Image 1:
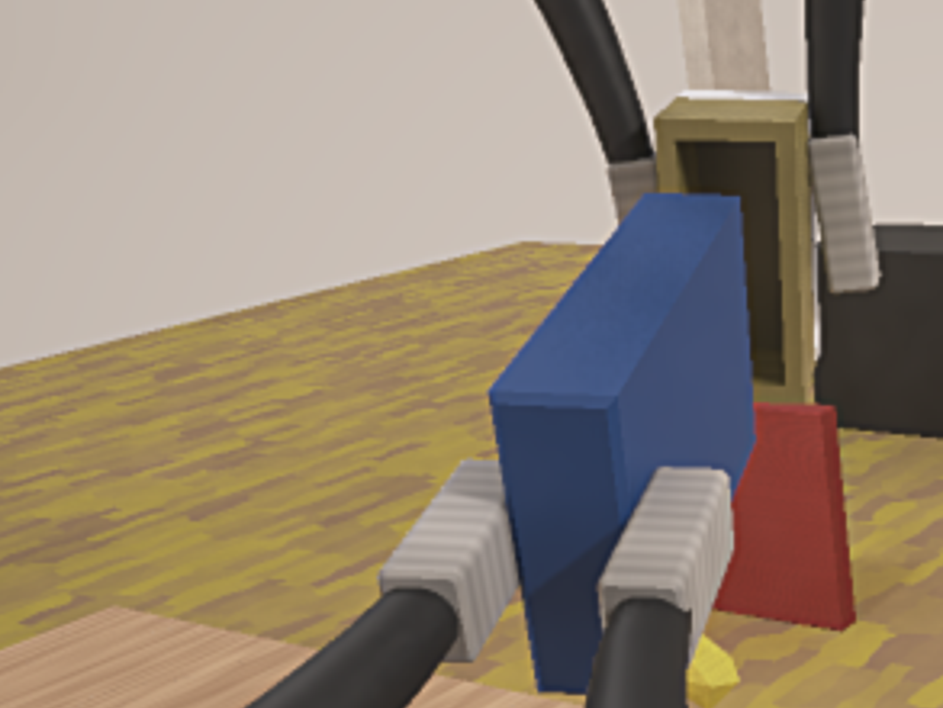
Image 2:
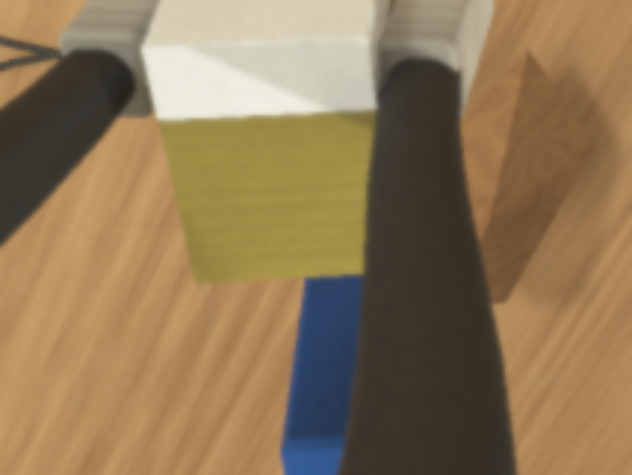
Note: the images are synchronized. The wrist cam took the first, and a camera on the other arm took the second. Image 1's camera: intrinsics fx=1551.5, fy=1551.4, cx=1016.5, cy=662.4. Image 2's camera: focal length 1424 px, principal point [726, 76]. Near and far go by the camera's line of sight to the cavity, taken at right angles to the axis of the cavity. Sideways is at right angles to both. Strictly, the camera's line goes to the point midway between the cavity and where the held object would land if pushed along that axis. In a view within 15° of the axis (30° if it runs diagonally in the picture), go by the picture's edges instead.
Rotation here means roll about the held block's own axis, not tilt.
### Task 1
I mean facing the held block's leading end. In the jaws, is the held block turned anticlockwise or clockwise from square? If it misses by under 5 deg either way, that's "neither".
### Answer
neither
